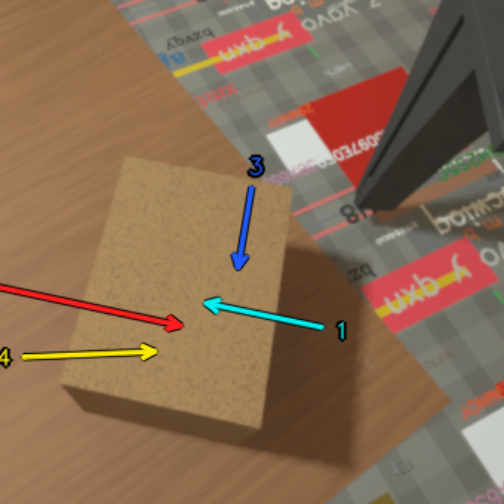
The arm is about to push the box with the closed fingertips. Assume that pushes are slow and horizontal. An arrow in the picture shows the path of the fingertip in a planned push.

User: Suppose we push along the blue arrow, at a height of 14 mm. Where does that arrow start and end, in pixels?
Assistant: From (251, 187) to (238, 267)

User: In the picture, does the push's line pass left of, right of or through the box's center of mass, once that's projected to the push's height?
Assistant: Right of it

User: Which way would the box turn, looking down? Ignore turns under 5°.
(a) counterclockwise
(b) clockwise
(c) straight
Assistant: b
